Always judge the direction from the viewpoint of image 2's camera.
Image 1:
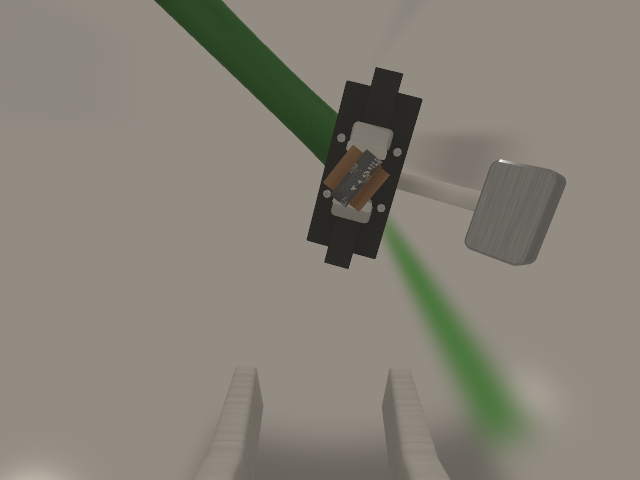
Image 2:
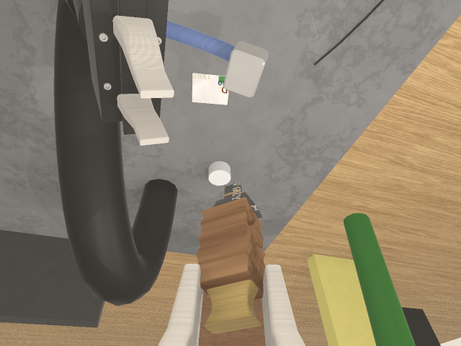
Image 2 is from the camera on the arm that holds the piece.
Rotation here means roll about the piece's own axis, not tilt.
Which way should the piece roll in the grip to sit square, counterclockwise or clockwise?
clockwise
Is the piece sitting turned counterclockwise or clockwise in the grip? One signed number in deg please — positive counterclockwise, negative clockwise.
24
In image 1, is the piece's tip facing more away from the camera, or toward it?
toward
